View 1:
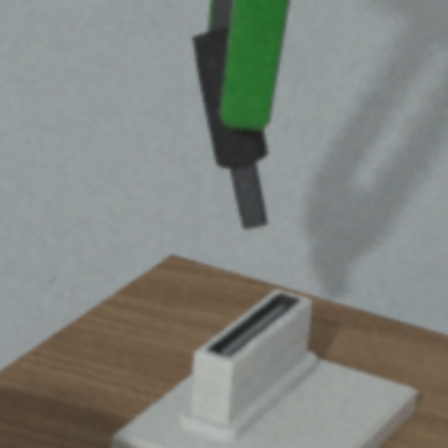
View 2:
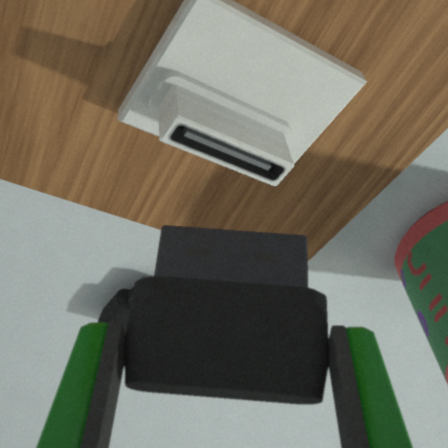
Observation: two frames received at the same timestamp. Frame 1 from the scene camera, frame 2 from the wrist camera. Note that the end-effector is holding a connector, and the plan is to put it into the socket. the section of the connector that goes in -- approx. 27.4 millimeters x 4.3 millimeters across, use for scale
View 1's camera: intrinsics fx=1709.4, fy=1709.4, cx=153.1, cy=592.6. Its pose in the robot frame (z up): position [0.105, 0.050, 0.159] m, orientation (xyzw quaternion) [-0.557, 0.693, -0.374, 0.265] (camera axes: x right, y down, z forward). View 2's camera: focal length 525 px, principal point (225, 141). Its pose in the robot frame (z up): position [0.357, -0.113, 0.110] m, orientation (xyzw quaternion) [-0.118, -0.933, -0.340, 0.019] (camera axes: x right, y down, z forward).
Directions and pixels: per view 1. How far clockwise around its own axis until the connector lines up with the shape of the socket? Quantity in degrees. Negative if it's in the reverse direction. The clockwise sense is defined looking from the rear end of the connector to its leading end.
32
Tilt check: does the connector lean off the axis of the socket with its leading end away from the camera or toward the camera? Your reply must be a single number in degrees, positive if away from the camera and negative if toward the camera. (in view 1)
-9
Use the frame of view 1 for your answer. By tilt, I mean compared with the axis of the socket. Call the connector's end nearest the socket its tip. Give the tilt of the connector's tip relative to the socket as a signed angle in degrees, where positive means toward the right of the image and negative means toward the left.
+16°
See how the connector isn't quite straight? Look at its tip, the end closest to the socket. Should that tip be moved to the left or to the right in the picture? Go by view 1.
Left
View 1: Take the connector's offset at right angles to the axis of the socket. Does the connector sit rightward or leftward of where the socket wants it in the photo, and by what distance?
Leftward, 2.5 mm
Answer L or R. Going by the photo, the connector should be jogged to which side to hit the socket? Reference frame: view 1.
R
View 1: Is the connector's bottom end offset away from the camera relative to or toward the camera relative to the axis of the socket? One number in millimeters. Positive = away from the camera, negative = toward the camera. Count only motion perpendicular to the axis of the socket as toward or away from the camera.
1.4
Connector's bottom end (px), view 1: (251, 209)
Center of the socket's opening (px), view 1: (255, 324)
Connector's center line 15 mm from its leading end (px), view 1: (233, 120)
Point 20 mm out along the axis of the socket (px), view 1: (265, 216)
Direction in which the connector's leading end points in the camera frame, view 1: [0.22, 0.88, 0.42]
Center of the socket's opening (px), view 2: (229, 154)
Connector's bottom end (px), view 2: (233, 234)
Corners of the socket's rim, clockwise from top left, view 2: (179, 123), (286, 168), (274, 181), (168, 138)
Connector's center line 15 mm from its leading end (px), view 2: (228, 313)
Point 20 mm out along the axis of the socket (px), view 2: (242, 223)
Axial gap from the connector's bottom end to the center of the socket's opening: 20.5 mm
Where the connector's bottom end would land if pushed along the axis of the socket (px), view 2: (221, 162)
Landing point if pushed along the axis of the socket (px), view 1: (241, 319)
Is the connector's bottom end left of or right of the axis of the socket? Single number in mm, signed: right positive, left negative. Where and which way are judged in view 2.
-2.0
